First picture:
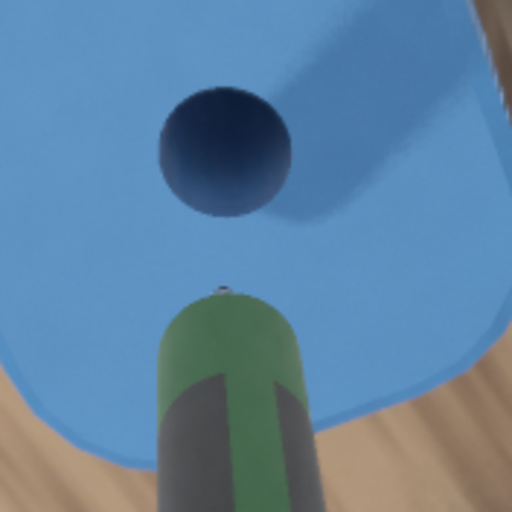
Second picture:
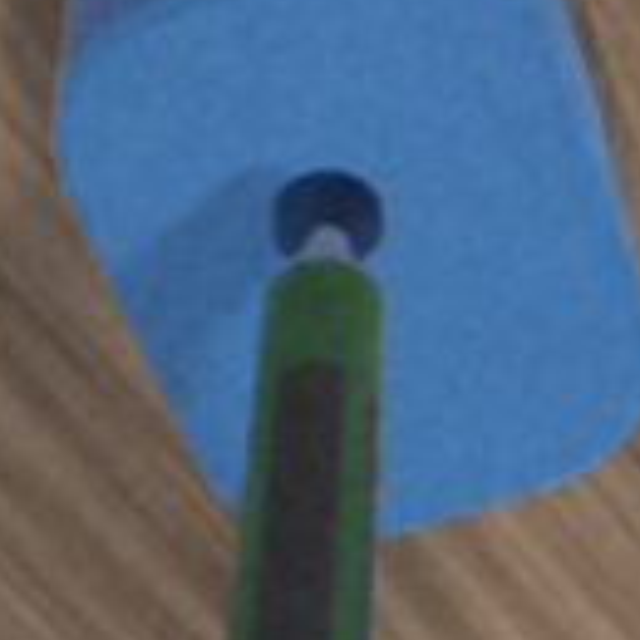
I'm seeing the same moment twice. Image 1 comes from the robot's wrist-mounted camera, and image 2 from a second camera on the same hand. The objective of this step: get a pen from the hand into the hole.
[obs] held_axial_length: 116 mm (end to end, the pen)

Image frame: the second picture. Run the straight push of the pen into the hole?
Not yet. Tilt the pen's tail end 4° right, pivoting on its leading end. Shift the pen 6.2 mm to the far side. Then push it straight in.
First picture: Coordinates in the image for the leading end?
(223, 292)
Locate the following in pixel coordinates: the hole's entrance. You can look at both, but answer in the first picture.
(225, 153)
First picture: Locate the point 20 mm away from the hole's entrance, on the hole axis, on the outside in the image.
(212, 240)
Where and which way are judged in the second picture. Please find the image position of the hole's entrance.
(327, 221)
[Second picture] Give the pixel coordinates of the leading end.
(329, 220)
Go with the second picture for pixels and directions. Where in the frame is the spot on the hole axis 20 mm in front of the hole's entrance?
(334, 357)
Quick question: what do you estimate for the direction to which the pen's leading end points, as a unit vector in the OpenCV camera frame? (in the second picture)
[0.06, -0.48, 0.88]
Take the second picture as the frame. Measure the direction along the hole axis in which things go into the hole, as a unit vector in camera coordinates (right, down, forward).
[0.00, -0.48, 0.88]
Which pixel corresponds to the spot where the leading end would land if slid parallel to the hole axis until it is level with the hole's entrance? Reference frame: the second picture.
(325, 150)
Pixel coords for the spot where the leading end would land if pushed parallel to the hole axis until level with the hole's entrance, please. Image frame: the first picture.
(229, 241)
